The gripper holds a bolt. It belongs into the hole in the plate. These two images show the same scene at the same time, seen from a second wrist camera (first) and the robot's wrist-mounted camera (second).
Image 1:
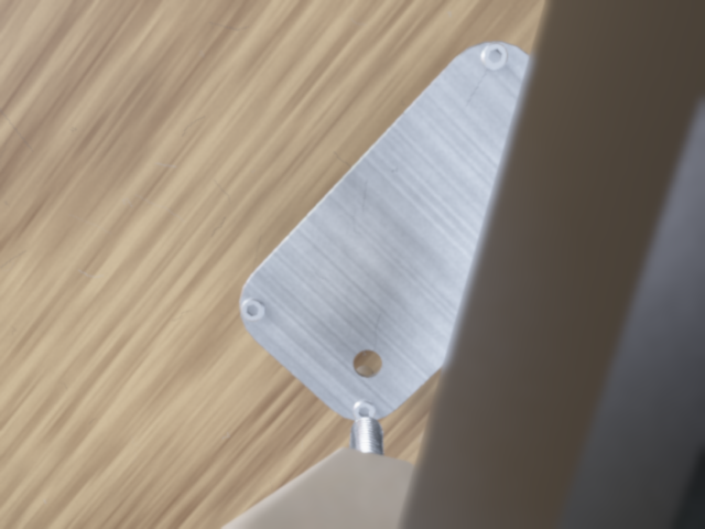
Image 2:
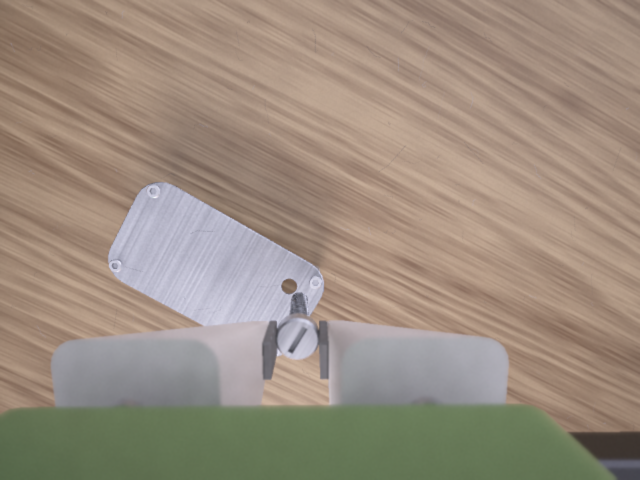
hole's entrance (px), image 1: (367, 363)
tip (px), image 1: (366, 430)
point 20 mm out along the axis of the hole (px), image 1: (368, 403)
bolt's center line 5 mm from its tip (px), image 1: (366, 445)
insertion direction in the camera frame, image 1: [0.02, -0.17, 0.98]
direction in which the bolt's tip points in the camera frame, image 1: [0.04, -0.18, 0.98]
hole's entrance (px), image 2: (289, 286)
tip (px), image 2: (299, 299)
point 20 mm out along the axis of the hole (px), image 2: (285, 301)
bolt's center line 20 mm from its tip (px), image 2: (298, 321)
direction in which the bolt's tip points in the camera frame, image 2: [-0.03, -0.17, 0.99]
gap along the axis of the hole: 20.8 mm
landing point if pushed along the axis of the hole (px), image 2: (301, 284)
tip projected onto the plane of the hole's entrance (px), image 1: (366, 384)

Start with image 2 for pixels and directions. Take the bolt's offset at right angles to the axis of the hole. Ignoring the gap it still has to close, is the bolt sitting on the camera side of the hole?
Yes

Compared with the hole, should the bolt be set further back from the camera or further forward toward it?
Further back

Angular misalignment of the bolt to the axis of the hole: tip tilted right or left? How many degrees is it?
1 degree left
